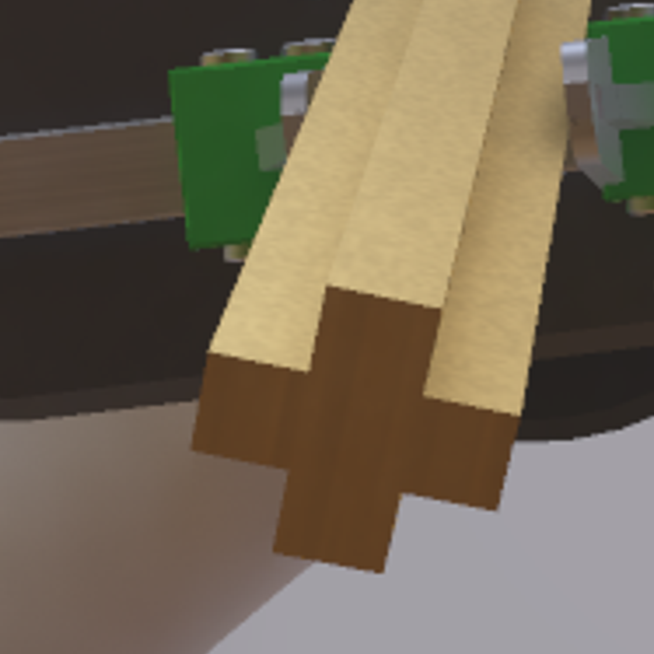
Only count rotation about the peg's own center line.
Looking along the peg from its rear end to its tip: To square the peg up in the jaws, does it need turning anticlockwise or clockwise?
clockwise
